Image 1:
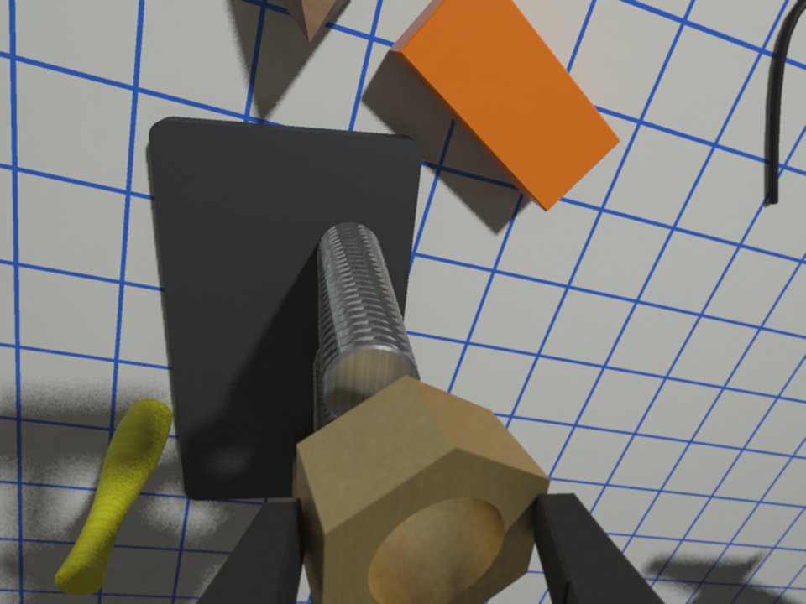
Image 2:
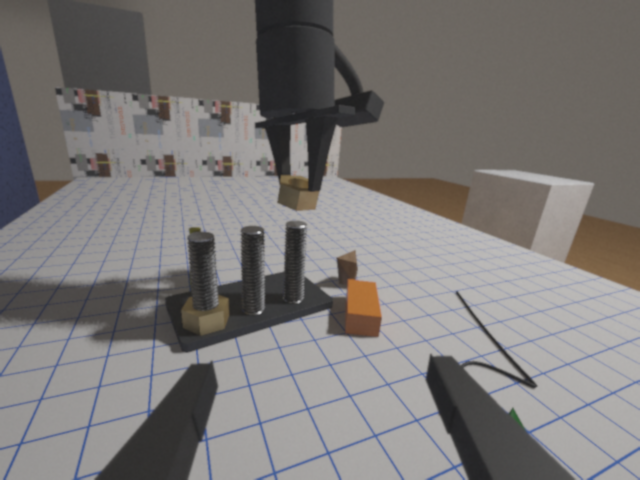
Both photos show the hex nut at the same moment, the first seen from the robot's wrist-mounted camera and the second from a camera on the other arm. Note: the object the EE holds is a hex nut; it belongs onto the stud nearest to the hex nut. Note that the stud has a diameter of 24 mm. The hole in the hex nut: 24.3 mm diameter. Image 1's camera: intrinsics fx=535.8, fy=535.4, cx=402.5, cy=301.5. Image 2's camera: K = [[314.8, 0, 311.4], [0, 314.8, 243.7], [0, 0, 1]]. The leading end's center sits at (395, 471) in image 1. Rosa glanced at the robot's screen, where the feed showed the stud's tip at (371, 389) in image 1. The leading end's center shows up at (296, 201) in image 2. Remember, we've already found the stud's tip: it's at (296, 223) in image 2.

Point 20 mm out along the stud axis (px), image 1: (381, 448)
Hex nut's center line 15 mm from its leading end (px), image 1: (426, 530)
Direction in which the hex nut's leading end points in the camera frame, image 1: [-0.36, -0.41, 0.84]
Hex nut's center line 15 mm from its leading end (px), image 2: (299, 188)
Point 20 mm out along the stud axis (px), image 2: (297, 204)
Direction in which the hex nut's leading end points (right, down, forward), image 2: [-0.20, 0.84, 0.50]
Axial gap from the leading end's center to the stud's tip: 23.7 mm
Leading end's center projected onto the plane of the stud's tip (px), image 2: (295, 224)
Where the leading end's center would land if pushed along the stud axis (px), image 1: (381, 398)
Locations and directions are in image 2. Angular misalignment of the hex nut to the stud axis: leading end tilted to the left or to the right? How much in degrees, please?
Left, 8°
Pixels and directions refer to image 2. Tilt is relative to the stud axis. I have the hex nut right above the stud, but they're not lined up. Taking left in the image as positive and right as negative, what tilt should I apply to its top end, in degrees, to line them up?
8°
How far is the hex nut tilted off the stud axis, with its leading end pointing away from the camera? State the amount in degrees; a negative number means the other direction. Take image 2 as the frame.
10
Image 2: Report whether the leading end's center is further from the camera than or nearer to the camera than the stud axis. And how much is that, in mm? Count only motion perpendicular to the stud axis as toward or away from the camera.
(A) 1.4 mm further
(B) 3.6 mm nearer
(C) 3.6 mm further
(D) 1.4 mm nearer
B
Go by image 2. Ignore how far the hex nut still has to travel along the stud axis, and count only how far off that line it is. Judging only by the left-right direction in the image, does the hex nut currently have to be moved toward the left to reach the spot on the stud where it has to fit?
No
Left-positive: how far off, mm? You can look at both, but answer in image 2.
0.9 mm
